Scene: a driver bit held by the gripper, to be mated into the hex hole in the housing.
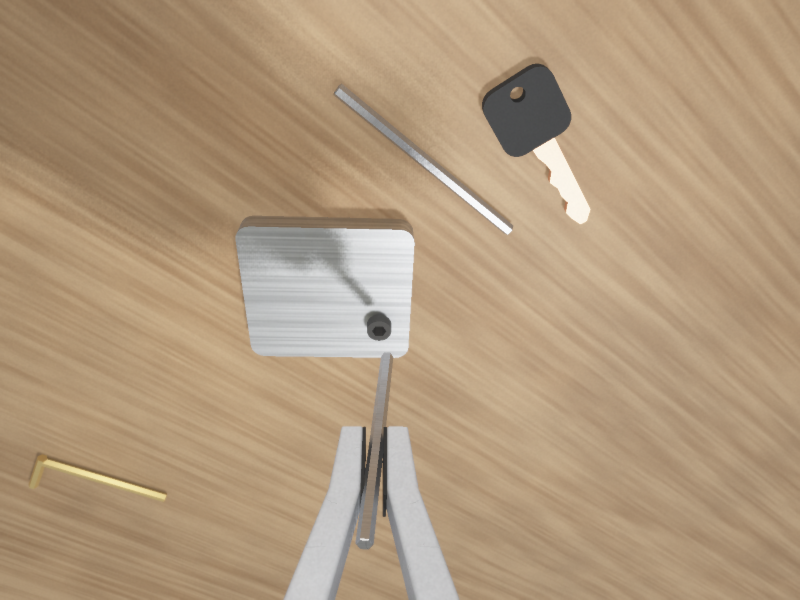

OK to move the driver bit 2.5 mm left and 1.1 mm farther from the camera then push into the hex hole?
Not yet. Swing the driver bit's back end 4° right and 5° farther from the camera, pivoting on its tip. Then make that move, and slide it straight in.

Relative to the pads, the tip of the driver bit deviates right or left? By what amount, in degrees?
right, 4°

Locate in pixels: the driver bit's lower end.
[387, 356]

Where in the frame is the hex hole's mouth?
[379, 331]

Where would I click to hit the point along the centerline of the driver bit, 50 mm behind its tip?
[371, 487]

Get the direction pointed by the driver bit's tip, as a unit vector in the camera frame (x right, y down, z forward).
[0.05, -0.50, 0.87]

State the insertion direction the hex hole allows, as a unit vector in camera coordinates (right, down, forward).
[-0.02, -0.57, 0.82]

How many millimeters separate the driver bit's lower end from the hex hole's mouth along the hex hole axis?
13.6 mm

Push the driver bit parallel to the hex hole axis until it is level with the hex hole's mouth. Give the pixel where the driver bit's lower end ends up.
[387, 328]

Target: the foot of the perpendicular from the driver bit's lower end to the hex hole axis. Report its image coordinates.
[378, 359]
